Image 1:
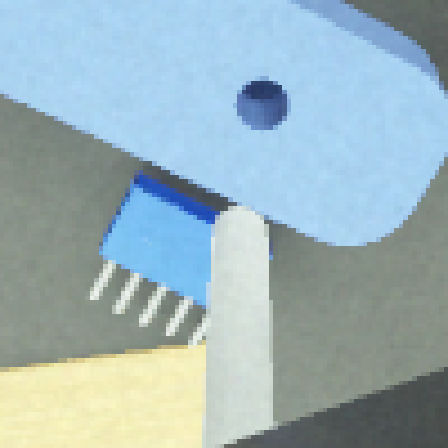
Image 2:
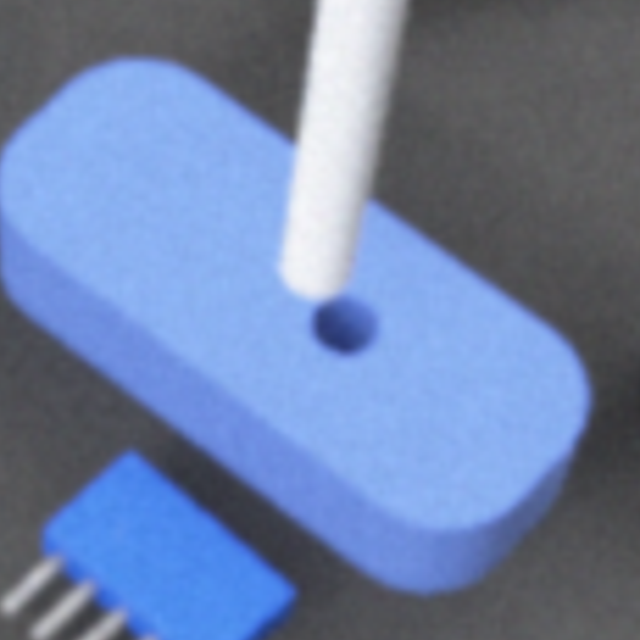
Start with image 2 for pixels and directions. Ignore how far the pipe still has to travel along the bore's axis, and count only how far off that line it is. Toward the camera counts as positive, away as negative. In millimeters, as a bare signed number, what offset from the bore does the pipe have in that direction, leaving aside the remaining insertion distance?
9.1
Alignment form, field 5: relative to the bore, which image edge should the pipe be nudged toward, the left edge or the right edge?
Right edge
